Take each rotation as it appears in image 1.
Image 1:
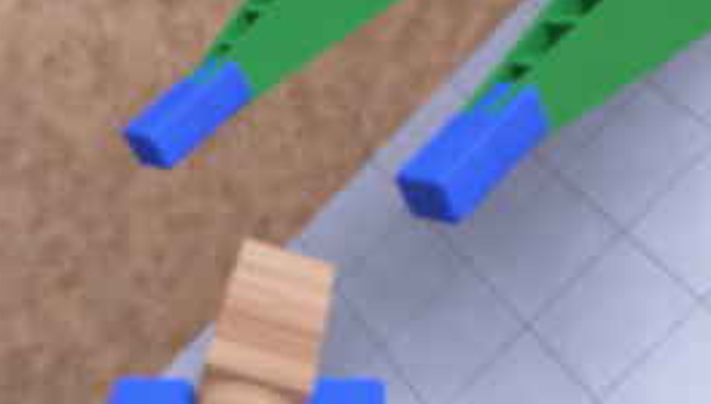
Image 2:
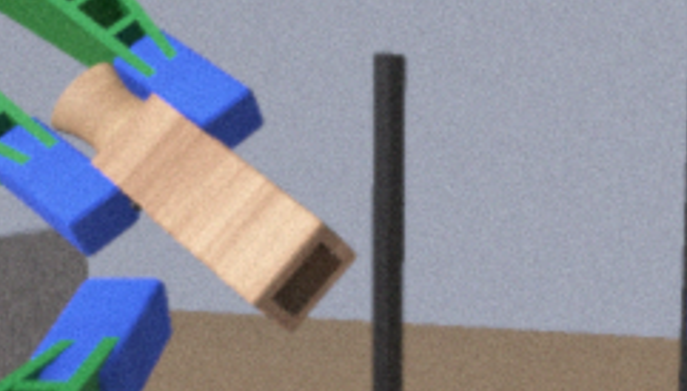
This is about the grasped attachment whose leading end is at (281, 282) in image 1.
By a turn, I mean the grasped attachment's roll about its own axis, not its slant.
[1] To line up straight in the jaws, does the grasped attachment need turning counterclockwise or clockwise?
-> counterclockwise
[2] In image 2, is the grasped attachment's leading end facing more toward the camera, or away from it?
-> toward
